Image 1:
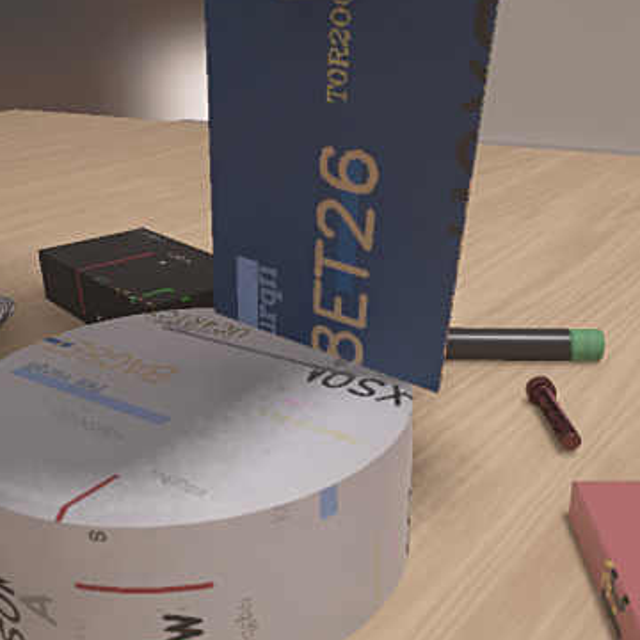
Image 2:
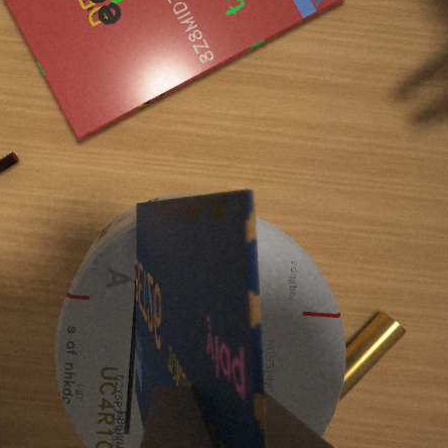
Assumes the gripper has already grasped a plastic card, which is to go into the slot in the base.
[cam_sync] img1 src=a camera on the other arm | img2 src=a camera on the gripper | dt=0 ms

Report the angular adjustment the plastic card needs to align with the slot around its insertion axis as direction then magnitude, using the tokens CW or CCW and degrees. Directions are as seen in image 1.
CW 3

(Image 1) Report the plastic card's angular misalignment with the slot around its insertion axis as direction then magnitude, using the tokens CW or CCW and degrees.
CCW 3

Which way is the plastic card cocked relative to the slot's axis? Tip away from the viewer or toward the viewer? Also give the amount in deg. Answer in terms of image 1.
away, 10°

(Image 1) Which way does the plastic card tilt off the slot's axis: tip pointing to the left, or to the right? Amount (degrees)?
left, 3°

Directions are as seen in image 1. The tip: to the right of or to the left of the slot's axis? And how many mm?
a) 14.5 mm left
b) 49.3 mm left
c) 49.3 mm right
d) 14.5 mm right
d

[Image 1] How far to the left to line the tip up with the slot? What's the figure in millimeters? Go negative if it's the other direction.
14.5

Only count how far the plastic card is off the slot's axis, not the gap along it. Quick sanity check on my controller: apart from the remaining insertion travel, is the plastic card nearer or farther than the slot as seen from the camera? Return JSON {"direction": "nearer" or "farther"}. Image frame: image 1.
{"direction": "nearer"}

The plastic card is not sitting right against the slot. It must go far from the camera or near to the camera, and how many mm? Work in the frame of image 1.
Far from the camera, by 11.1 mm.
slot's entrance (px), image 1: (251, 350)
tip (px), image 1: (319, 350)
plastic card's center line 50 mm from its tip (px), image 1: (331, 108)
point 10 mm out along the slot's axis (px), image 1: (249, 307)
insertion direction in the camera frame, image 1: [0.04, 0.91, 0.42]
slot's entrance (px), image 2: (133, 345)
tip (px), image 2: (137, 292)
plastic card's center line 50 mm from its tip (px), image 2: (169, 358)
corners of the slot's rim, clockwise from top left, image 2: (136, 261), (141, 261), (129, 432), (124, 431)
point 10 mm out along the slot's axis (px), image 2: (132, 364)
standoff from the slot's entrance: 4.0 mm
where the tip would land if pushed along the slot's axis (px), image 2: (137, 287)
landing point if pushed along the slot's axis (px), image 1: (320, 367)

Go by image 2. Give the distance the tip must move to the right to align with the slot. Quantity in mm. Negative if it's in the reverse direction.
-1.2

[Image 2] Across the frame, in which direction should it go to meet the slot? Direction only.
left
